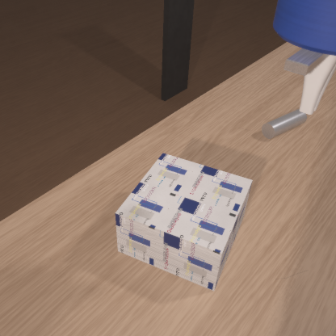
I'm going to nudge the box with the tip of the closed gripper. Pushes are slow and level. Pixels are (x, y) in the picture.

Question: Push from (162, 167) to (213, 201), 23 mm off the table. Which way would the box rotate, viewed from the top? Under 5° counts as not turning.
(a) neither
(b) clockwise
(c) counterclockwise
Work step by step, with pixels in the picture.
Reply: In the picture, it goes mostly right.
The center of mass is at (185, 215).
The push's line passes above the center of mass.
Pushing right, above the center of mass, turns it clockwise.
Answer: b
